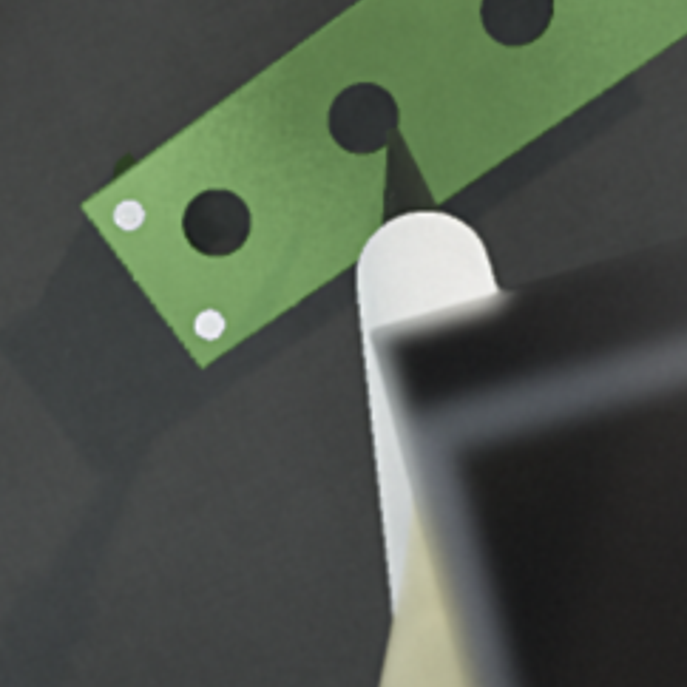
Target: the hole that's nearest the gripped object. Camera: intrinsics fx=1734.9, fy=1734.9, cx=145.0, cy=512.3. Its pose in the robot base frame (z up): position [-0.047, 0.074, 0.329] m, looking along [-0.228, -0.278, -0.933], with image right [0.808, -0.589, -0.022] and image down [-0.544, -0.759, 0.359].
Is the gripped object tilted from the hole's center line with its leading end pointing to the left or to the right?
right

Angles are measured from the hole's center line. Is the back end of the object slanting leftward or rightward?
It slants leftward.

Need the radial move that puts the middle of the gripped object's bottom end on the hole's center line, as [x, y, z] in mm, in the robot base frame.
[-2.3, -0.9, 0.0]

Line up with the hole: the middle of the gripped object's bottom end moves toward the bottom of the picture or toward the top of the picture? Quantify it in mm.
down, 2 mm

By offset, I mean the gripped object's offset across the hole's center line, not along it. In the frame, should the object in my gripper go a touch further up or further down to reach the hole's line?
down

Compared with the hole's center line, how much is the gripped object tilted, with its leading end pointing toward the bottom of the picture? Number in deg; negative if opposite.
-8

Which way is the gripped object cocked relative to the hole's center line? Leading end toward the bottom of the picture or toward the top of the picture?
up

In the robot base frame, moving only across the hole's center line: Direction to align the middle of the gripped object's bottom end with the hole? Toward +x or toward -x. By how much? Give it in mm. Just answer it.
-x, 2 mm

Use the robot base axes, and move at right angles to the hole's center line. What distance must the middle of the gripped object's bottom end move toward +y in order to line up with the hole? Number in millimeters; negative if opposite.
-1

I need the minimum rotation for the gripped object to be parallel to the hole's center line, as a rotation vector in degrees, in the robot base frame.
[-5, 7, 0]

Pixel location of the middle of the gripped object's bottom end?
(394, 134)

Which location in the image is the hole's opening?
(363, 118)

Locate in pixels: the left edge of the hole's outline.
(327, 118)

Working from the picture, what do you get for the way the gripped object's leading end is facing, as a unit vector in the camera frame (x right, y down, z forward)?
[0.06, -0.49, 0.87]

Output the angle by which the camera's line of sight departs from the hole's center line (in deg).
10°

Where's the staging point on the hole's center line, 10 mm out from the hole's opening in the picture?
(370, 128)

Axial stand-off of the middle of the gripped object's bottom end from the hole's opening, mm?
Unclear when looking along the axis: about 4 to 32 mm. A look from the side would help.

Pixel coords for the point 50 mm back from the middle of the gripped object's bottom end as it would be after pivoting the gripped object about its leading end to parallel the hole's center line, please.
(446, 206)

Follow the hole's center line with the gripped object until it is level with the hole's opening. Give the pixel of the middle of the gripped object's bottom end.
(372, 104)

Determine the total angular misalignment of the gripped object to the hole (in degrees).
9°
